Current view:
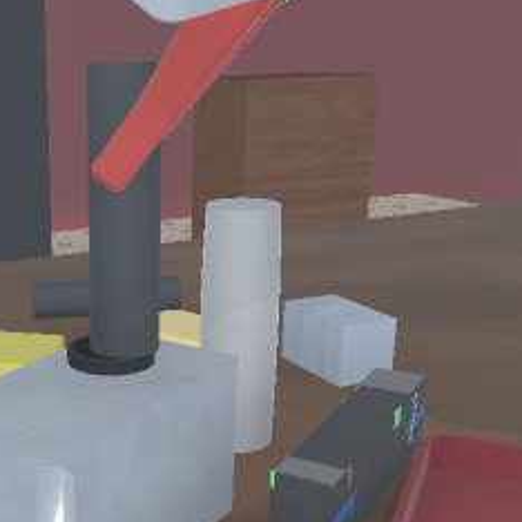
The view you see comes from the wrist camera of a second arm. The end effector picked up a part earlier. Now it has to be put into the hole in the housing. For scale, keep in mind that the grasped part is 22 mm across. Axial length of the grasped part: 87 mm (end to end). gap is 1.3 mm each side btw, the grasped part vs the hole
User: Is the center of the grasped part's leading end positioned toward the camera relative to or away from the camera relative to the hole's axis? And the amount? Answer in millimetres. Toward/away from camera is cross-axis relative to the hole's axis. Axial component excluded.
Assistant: Unclear from this view: probably between 7.0 mm toward and 3.0 mm away. A closer look or another angle would help.
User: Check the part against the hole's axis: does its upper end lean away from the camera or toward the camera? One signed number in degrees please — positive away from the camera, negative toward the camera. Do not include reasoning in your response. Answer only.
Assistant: 0
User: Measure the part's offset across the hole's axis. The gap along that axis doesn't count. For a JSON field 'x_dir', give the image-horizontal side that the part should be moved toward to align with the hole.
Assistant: left
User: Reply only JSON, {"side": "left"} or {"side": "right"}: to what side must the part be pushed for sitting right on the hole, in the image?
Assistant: {"side": "left"}
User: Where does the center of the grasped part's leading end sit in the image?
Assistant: (124, 346)
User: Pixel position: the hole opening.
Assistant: (110, 345)
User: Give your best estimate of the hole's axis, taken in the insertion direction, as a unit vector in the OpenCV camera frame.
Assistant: [0.03, 0.95, 0.32]
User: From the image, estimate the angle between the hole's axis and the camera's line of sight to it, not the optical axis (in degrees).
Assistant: 71°
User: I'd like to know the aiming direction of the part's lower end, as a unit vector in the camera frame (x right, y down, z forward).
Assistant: [0.03, 0.95, 0.32]
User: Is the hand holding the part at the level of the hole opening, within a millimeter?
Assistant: yes
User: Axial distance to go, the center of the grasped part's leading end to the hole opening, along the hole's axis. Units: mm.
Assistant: 0.1 mm
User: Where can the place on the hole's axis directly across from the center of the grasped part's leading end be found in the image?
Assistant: (110, 345)
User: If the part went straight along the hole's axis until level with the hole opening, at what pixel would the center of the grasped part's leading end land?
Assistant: (124, 347)
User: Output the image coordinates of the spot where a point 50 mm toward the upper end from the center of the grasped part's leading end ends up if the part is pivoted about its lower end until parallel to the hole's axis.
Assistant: (124, 190)
